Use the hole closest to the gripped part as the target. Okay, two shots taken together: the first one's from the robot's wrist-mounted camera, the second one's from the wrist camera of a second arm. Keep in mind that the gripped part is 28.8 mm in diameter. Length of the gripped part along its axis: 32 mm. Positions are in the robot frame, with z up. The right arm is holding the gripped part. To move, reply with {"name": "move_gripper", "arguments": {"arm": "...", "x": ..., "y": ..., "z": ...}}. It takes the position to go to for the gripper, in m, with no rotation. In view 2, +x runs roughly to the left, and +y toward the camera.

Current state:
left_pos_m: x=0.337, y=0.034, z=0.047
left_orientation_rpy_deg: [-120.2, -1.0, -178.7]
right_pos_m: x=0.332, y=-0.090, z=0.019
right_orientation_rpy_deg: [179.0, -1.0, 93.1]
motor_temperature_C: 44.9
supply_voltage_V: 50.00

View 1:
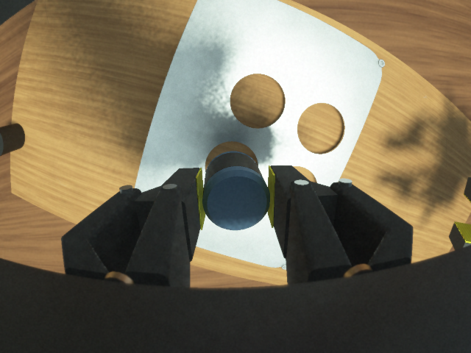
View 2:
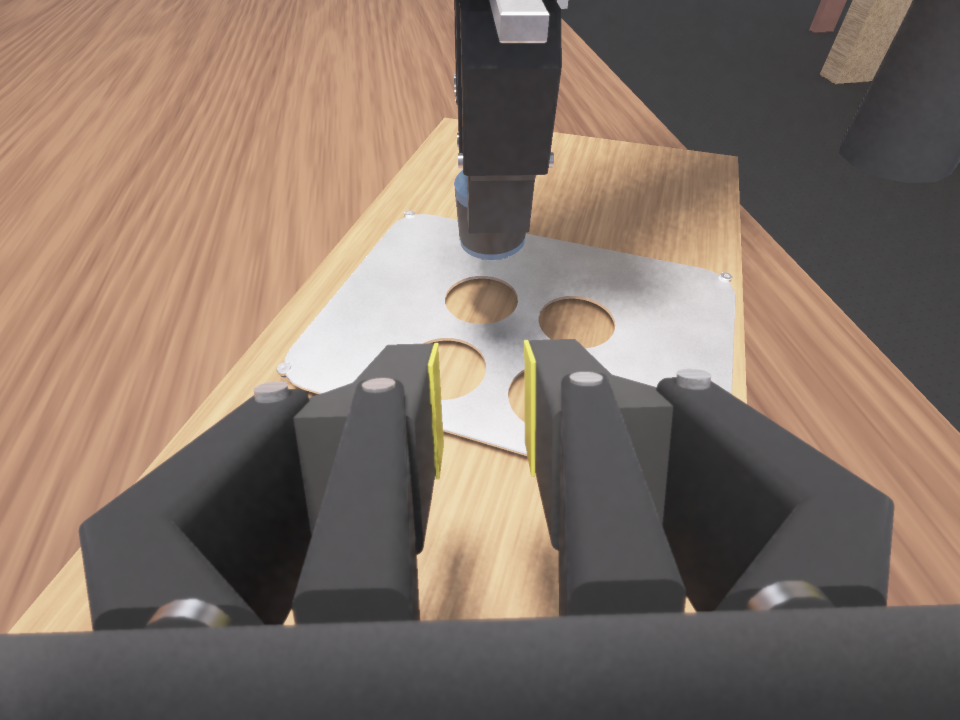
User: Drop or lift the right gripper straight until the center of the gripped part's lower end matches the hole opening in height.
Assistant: {"name": "move_gripper", "arguments": {"arm": "right", "x": 0.332, "y": -0.090, "z": -0.014}}
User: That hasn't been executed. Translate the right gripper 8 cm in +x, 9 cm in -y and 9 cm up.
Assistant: {"name": "move_gripper", "arguments": {"arm": "right", "x": 0.412, "y": -0.180, "z": 0.109}}
